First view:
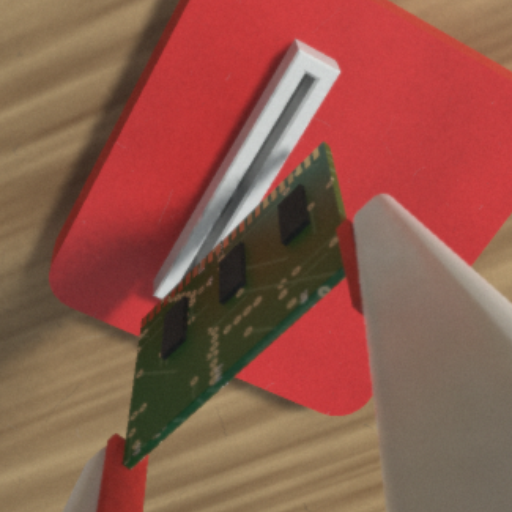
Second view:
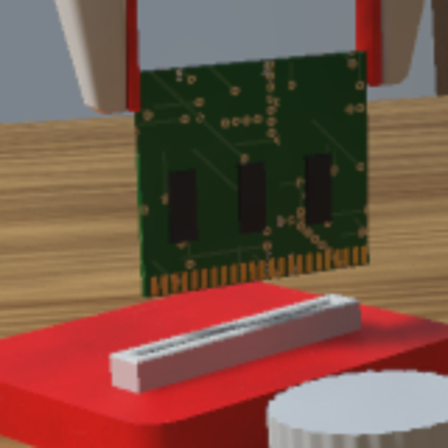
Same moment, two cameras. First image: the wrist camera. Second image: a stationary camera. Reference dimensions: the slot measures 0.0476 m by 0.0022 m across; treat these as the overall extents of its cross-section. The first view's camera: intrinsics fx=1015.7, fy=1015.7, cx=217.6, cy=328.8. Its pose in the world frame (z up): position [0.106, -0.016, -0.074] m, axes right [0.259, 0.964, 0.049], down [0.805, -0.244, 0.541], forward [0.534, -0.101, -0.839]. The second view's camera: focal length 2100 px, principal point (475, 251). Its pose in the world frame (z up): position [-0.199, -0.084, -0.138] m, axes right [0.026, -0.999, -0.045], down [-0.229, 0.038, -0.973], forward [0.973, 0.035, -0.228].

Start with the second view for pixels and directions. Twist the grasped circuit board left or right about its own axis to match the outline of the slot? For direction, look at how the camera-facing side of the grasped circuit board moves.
Right
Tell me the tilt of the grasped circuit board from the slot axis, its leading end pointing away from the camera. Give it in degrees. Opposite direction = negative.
2.1
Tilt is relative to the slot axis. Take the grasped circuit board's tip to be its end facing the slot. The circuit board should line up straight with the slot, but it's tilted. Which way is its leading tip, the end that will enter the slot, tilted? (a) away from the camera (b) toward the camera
a
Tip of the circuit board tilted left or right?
Left
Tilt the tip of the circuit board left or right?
Right
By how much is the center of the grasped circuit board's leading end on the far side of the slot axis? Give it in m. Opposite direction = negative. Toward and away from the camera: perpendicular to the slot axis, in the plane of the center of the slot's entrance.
0.004
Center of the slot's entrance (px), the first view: (241, 191)
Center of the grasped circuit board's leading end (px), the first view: (231, 236)
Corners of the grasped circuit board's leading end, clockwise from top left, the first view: (143, 317), (321, 142), (328, 148), (149, 322)
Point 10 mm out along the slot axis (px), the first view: (245, 216)
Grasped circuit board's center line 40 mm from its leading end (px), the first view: (232, 363)
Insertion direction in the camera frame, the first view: [-0.05, -0.54, 0.84]
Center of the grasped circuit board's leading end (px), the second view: (258, 280)
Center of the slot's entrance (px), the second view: (239, 325)
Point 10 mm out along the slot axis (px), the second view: (235, 274)
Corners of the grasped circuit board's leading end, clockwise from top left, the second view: (143, 296), (363, 263), (367, 265), (146, 298)
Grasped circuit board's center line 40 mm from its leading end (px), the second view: (253, 73)
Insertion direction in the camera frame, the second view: [0.05, 0.97, 0.23]
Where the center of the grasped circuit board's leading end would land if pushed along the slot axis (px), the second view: (261, 318)
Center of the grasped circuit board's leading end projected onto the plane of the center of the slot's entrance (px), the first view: (228, 217)
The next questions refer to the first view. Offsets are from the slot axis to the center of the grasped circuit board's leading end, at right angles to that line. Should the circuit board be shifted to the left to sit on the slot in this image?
No
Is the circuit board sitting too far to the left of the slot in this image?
Yes
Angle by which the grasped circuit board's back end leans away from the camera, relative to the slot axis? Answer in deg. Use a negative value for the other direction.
-1.4
